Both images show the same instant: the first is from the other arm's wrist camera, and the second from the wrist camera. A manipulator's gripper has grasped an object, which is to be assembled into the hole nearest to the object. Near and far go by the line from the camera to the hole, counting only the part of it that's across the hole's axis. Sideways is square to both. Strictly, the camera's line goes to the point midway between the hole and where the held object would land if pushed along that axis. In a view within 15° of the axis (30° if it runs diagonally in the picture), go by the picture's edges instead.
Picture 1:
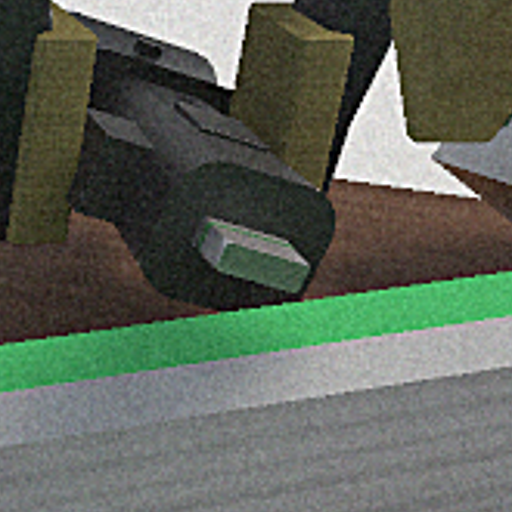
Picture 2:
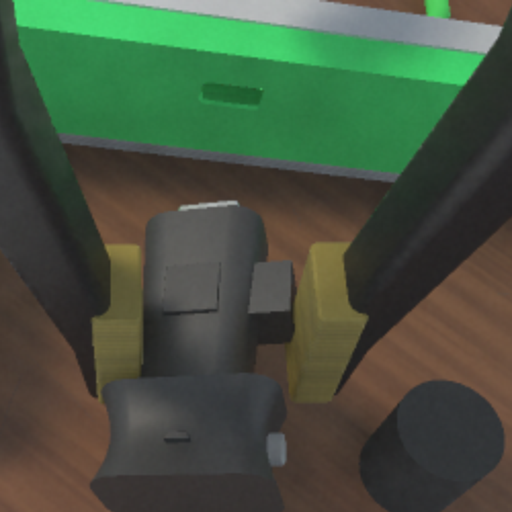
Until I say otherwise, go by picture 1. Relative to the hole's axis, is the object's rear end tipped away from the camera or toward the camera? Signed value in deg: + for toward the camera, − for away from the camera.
-4

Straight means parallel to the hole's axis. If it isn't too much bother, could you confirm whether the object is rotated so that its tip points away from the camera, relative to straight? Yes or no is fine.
No

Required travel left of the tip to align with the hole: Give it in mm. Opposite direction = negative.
2.2

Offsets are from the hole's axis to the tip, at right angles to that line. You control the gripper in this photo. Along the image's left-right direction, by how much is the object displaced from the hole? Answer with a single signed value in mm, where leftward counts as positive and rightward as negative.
-2.2 mm

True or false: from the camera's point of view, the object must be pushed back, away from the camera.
False

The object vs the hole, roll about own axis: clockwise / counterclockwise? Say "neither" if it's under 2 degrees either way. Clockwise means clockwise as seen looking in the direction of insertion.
counterclockwise

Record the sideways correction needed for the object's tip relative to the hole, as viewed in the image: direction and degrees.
Right, 2°

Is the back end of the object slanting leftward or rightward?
It slants rightward.

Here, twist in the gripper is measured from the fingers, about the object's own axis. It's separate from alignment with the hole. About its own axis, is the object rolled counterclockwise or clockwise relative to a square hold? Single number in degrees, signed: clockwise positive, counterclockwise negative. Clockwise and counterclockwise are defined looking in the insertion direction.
-16
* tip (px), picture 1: [262, 268]
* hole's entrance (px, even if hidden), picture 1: [343, 379]
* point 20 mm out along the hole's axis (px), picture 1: [261, 293]
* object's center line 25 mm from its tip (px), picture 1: [191, 188]
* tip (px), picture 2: [209, 209]
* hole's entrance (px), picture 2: [232, 96]
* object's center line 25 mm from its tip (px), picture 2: [201, 317]
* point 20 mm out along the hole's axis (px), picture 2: [233, 170]
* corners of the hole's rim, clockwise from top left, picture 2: [204, 84], [263, 91], [258, 108], [200, 101]
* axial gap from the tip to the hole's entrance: 29.0 mm
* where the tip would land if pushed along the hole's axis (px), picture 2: [209, 100]
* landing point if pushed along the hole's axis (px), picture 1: [381, 388]
